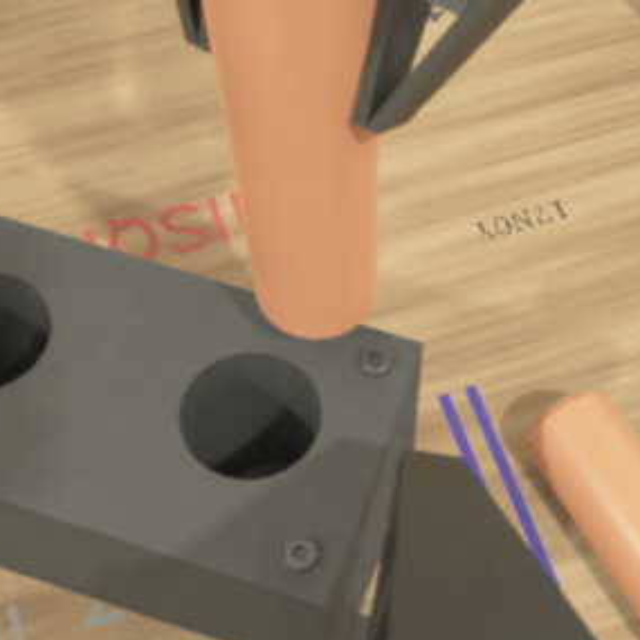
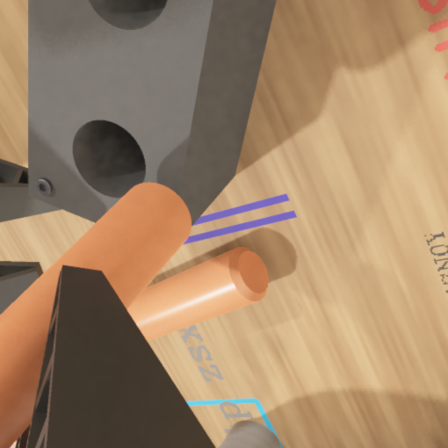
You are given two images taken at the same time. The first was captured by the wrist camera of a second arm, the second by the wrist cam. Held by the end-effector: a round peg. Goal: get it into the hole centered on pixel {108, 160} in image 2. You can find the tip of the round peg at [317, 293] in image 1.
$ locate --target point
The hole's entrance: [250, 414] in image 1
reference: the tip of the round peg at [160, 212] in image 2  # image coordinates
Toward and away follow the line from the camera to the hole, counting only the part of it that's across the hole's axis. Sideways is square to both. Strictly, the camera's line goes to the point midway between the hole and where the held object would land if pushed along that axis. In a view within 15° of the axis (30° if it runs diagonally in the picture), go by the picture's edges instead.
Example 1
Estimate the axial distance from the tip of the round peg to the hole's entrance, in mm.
6
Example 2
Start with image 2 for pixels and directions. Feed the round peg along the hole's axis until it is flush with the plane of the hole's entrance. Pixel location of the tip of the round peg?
[173, 199]
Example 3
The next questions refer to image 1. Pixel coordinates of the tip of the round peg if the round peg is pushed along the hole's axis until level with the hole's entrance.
[319, 319]
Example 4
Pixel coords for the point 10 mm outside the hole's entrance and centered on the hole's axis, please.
[242, 379]
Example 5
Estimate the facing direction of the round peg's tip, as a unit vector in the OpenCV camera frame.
[-0.03, 0.35, 0.94]
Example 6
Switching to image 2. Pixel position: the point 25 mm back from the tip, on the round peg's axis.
[105, 271]
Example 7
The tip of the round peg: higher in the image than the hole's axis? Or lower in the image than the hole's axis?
lower
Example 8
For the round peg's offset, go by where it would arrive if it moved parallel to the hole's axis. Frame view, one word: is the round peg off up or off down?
down
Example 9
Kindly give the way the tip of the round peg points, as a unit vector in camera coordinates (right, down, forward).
[0.54, -0.57, 0.62]
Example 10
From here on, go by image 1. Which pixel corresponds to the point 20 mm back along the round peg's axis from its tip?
[309, 198]
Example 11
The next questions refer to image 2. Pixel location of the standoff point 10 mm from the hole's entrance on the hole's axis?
[86, 179]
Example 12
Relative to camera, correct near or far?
Far
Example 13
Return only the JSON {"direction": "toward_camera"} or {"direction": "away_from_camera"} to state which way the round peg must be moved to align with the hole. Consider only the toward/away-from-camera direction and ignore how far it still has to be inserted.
{"direction": "away_from_camera"}
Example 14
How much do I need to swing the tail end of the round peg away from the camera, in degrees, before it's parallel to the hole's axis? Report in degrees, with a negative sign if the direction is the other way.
0
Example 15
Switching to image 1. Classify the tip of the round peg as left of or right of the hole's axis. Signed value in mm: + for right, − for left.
12
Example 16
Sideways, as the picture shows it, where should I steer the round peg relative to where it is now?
Further left
